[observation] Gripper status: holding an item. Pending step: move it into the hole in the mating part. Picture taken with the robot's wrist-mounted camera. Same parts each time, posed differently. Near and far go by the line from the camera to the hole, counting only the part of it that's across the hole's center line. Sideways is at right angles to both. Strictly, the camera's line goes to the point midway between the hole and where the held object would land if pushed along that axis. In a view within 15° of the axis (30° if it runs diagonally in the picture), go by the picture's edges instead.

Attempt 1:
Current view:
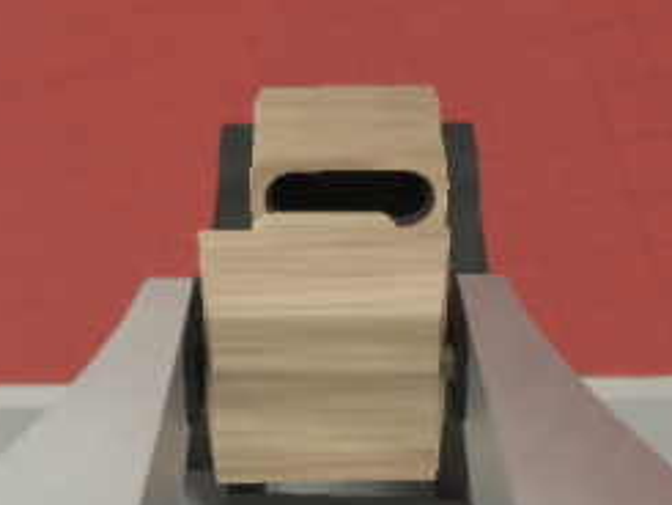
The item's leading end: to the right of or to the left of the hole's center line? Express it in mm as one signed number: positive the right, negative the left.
-3.6
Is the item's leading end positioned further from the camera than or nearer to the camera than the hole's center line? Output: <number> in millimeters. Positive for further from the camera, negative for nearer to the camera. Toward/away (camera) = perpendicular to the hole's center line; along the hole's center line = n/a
1.6
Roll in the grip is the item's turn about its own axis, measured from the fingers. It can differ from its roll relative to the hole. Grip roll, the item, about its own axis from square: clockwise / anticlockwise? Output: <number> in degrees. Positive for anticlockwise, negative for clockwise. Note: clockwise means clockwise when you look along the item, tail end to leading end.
0
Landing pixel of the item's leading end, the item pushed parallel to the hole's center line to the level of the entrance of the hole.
(324, 209)
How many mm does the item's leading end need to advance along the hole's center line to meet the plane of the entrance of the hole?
4.2 mm

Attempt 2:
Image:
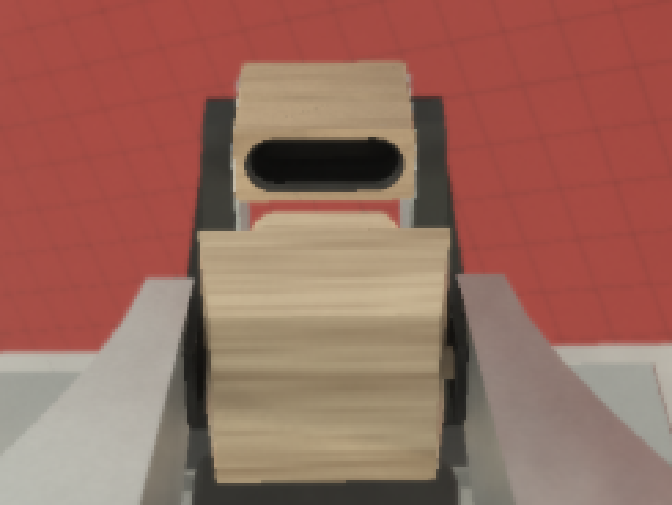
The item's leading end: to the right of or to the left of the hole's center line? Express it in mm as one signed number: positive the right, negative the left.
0.0
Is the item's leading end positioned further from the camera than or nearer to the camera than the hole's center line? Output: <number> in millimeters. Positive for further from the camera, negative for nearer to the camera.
0.0
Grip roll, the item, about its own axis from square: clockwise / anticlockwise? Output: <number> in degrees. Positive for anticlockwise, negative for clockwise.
0
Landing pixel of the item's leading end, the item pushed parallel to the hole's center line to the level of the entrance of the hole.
(324, 165)
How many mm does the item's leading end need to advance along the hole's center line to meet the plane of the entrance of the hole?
16.1 mm

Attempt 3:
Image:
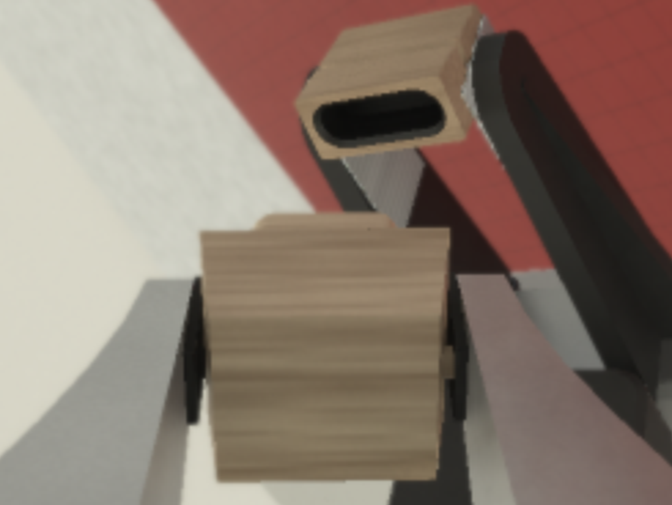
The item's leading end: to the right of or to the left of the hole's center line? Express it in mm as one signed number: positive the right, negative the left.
0.9
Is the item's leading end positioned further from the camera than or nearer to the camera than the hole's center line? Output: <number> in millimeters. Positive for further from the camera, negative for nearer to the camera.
-5.8
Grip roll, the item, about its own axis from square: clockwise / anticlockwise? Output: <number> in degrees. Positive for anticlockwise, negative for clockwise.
0
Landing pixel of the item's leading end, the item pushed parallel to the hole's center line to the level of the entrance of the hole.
(396, 98)
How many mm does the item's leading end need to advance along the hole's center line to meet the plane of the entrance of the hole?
30.9 mm

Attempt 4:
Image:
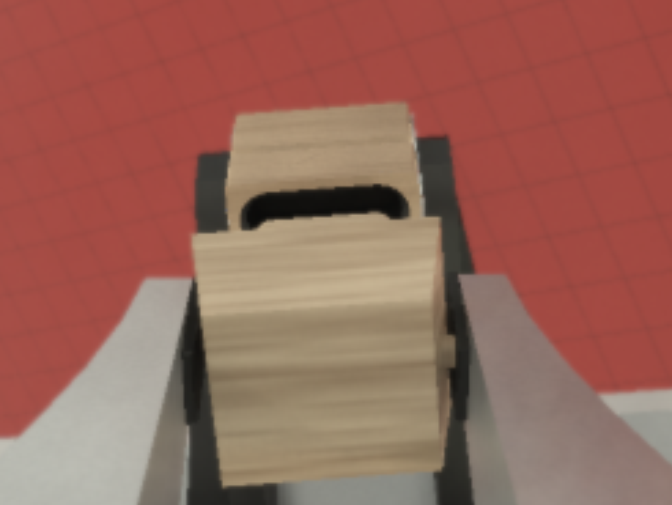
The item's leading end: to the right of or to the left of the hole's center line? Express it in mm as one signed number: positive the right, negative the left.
0.0
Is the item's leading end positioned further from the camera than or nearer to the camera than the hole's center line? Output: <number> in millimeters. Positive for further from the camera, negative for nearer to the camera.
-0.1
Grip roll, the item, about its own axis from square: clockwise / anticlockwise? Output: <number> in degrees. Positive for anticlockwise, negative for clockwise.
4
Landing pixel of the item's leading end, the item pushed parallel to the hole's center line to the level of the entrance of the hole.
(324, 216)
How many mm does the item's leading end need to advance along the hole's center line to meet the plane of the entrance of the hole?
3.8 mm

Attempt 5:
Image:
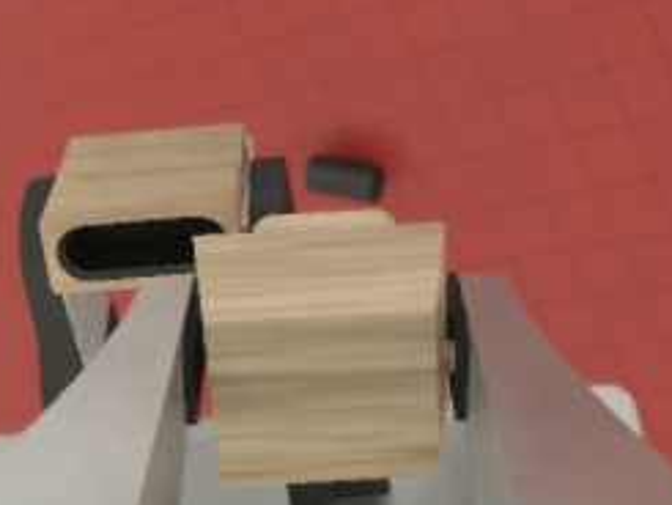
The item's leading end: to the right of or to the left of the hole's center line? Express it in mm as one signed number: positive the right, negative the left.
24.2
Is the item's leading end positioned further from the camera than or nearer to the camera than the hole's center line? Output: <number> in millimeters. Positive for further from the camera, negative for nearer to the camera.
-6.5
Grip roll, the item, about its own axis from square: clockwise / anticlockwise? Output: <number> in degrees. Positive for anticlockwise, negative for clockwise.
3
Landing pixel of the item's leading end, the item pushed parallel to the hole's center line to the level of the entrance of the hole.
(324, 226)
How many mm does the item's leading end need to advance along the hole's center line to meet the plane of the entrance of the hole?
0.2 mm

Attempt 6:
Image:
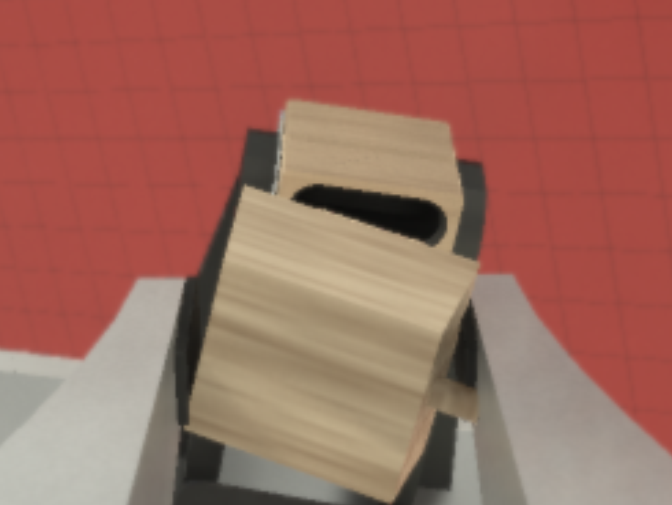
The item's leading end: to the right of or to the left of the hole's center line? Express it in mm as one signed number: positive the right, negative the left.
-0.2
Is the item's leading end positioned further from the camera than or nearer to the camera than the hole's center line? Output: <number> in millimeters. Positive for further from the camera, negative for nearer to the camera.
-4.3
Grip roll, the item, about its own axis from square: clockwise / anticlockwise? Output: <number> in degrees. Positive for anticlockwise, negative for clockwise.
-14
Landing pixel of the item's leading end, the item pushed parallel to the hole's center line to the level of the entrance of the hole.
(364, 192)
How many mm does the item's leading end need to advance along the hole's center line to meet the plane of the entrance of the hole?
12.1 mm

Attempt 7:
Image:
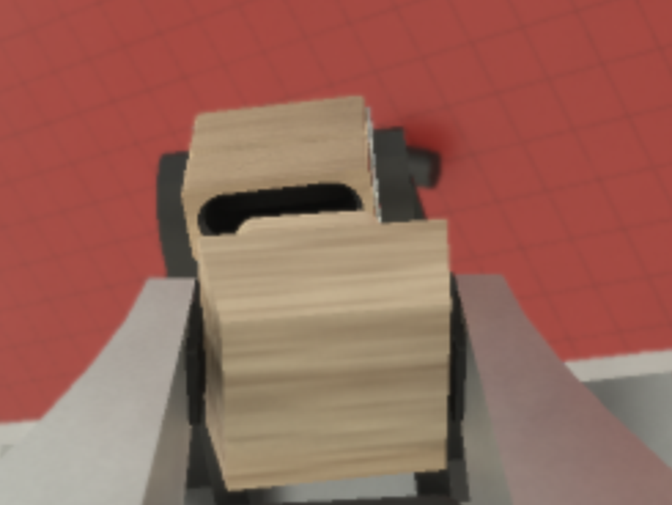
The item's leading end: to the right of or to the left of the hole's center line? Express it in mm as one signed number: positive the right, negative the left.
3.9
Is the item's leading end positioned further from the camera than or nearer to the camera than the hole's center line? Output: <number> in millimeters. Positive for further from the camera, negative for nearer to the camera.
-3.0
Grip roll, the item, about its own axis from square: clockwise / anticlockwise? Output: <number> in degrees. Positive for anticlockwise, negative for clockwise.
0
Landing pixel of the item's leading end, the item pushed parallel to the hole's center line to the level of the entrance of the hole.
(308, 198)
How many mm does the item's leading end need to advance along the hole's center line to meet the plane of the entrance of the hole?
7.6 mm

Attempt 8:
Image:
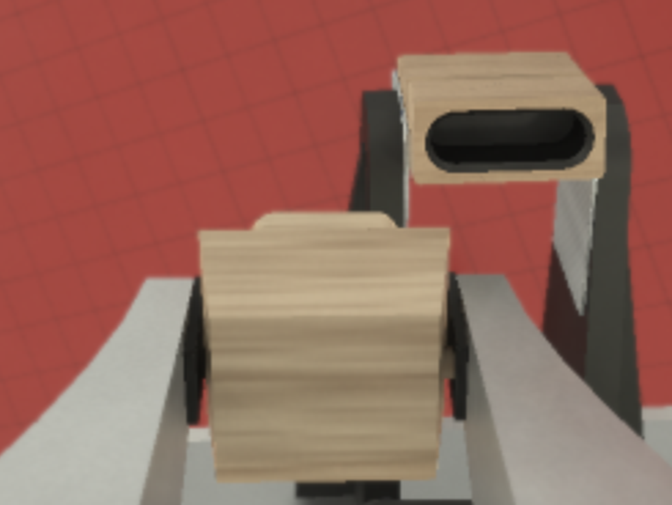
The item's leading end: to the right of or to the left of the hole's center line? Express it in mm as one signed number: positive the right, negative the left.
-27.9
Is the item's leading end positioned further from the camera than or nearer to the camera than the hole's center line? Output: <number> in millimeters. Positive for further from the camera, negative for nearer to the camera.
2.5
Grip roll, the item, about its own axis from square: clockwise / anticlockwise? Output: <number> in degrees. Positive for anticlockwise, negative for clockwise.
0
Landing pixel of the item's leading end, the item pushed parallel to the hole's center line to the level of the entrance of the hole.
(323, 217)
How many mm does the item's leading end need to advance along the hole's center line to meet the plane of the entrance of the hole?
3.1 mm
